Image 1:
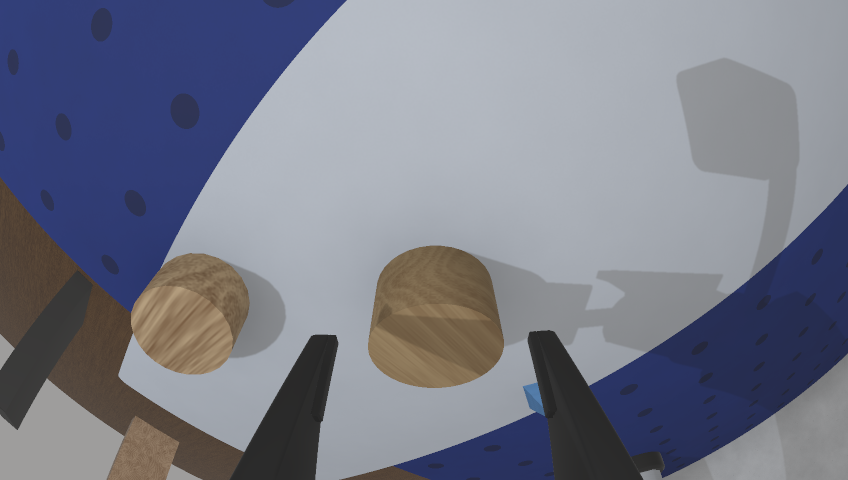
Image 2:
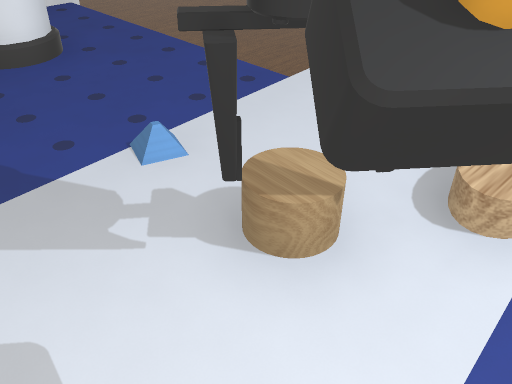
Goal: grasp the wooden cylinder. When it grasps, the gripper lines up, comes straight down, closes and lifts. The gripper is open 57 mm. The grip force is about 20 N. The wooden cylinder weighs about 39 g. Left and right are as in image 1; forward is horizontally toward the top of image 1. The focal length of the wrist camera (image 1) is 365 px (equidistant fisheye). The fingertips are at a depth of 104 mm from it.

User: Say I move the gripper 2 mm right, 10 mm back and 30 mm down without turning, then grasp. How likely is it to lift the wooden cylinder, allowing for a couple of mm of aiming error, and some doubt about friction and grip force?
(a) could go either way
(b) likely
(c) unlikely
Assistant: a

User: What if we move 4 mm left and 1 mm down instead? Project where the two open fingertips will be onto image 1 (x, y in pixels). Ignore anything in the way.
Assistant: (324, 335) and (512, 333)

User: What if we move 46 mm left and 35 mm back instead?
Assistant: (243, 387) and (383, 397)
